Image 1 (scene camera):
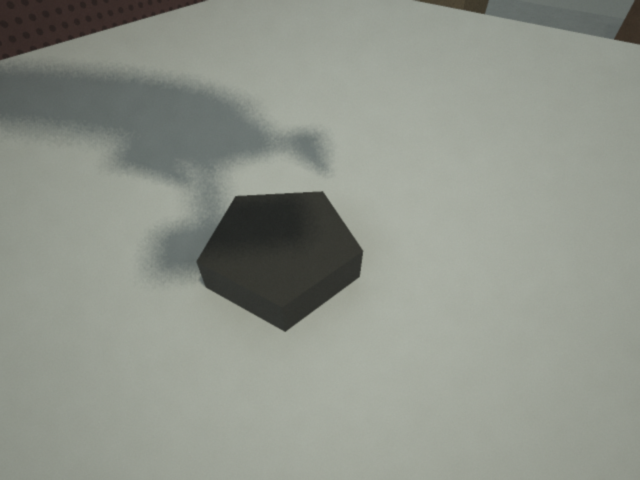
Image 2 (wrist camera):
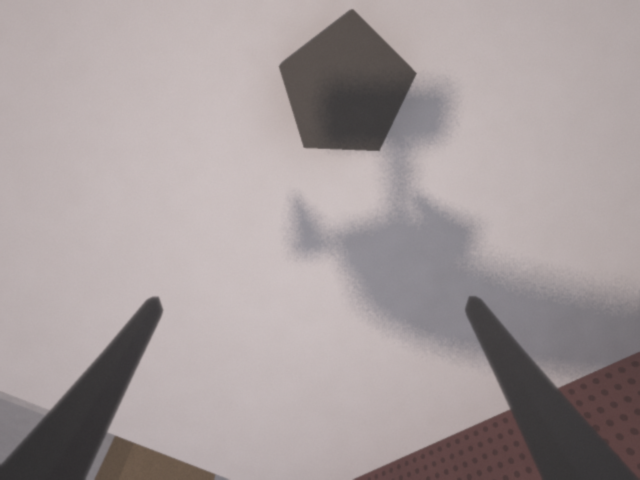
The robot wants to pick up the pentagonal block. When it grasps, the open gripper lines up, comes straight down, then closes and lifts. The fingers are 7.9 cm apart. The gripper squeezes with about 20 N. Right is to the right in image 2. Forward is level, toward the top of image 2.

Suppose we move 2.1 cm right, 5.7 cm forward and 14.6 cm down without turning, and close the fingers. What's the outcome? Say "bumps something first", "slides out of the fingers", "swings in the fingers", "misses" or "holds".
slides out of the fingers

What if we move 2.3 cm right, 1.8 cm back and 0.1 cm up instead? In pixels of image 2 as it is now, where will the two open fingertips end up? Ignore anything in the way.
(255, 351) and (532, 350)

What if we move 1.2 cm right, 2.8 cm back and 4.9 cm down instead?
(249, 269) and (437, 269)

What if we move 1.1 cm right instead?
(202, 303) and (507, 302)

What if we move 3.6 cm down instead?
(200, 230) and (428, 230)
